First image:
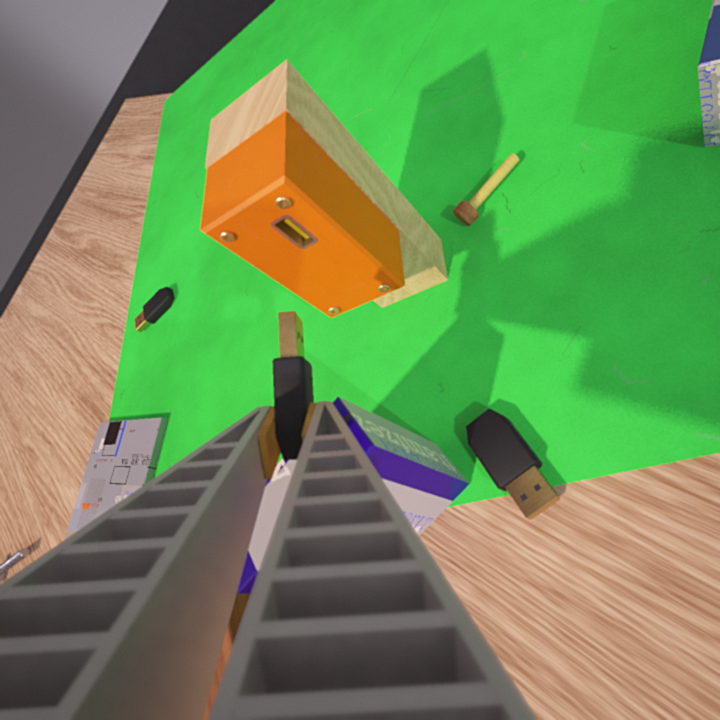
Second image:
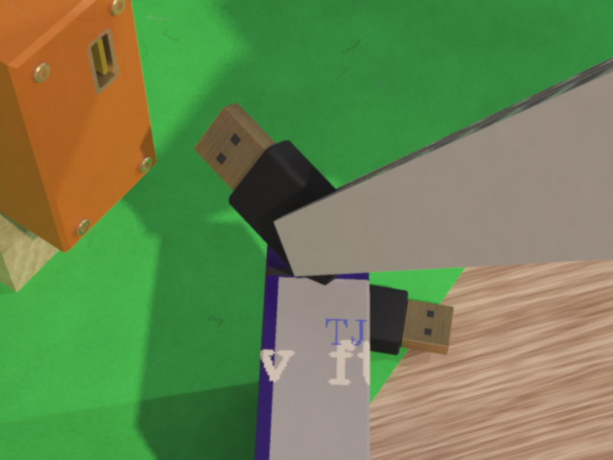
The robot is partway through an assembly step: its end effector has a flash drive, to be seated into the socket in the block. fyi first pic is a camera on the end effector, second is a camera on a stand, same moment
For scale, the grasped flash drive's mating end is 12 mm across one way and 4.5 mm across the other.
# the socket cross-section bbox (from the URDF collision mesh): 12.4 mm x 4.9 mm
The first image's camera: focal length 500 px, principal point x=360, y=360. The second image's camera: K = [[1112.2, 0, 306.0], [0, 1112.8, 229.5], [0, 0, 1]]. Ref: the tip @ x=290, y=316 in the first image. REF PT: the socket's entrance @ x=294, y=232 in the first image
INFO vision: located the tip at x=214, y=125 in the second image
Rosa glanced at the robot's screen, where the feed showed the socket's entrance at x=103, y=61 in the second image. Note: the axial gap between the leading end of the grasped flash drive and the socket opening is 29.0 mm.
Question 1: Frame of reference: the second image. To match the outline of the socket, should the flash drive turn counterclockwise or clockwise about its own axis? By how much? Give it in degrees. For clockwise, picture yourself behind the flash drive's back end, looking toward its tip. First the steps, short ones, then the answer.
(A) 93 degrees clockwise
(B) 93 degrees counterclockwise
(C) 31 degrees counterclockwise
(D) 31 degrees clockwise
Across its tip, its midline runs from x=199, y=146 to x=230, y=103
Matched to the socket, that would run from x=210, y=140 to x=219, y=110
So it's rolled about 31° clockwise
Answer: C
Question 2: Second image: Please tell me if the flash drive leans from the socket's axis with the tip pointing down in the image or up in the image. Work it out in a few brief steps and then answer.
Tip at x=214, y=125
20 mm back along its center line: x=285, y=199
If it were straight, that would be at x=299, y=173
The difference has a component of 30.1 px down in the image
At about 5.31 px/mm, that's 30.1 / 5.31 = 5.7 mm
Its back end leans asin(5.7 / 20) = 17° that way, so its tip points up in the image
Answer: up
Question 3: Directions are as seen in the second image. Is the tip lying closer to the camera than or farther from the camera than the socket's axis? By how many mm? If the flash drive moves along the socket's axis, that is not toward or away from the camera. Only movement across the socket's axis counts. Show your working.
The second image: tip at x=214, y=125, socket at x=103, y=61
The first image: tip at x=290, y=316, socket at x=294, y=232
Let g be the gap along the axis, d the offset away from the second image's camera, and s the offset downward in the second image
s ≈ 0.2 mm
In the second image it looks 24.2 mm out along the axis: 0.85 g + 0.53 d = 24.2
In the first image it looks -0.9 mm across the axis (right is positive): 0.96 d - 0.27 s = -0.9
Solving: g = 29.0 mm, d = -0.9 mm
Answer: closer, 0.9 mm
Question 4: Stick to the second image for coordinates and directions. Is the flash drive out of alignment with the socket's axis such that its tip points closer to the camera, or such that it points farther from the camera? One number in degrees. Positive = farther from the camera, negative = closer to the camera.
-8
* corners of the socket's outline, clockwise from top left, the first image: x=273, y=224, x=286, y=216, x=315, y=240, x=302, y=247
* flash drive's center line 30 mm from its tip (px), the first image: x=296, y=430
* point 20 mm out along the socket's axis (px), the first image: x=294, y=289
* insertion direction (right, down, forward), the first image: [-0.05, -0.89, 0.46]
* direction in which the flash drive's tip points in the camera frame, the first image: [-0.07, -0.99, 0.16]
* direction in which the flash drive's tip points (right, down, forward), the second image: [-0.68, -0.72, 0.16]
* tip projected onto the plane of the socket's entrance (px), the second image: x=100, y=61
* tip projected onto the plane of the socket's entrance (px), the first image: x=291, y=232
